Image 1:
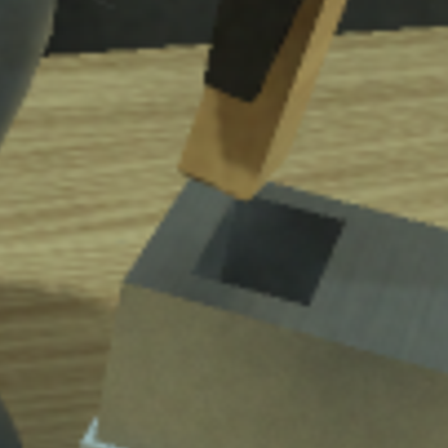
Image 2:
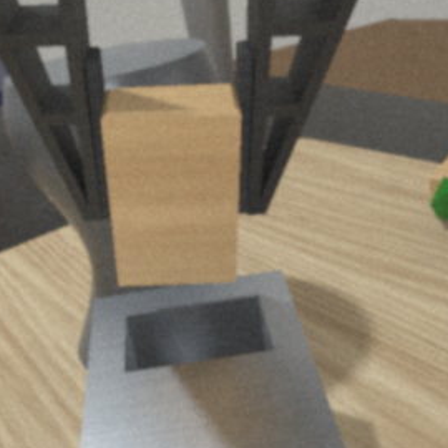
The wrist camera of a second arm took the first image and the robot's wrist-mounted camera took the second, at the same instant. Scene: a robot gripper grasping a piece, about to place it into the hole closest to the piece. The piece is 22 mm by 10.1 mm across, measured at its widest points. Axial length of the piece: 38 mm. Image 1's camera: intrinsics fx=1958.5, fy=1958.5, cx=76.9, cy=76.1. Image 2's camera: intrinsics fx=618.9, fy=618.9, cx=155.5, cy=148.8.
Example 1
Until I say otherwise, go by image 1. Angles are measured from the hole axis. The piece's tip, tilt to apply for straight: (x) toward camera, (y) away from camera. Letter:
y
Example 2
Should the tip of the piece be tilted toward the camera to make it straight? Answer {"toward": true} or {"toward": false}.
{"toward": false}
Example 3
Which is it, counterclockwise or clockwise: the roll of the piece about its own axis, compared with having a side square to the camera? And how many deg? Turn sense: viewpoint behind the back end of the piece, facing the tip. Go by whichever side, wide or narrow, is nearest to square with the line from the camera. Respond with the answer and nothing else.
clockwise, 8°
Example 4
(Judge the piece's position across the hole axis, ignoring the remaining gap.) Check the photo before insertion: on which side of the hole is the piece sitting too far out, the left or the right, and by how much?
The left, 7.1 mm
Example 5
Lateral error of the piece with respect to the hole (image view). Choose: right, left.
Left
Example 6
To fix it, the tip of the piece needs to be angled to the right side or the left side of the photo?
It needs to be angled to the right side.
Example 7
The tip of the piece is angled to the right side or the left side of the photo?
It is angled to the left side.
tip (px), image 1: [231, 168]
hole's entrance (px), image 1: [271, 246]
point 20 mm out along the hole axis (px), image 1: [300, 109]
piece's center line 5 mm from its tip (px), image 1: [244, 134]
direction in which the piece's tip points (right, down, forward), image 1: [-0.30, 0.91, 0.30]
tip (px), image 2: [176, 268]
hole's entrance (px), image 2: [194, 332]
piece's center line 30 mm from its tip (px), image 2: [171, 137]
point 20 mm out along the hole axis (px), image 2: [178, 245]
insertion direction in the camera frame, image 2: [0.17, 0.89, 0.42]
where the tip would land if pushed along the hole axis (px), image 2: [184, 309]
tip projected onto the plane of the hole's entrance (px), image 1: [218, 237]
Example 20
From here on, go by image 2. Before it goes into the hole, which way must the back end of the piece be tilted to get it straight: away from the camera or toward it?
The back end must be tilted 8° away from the camera.
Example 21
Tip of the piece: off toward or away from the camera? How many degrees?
Away, 8°
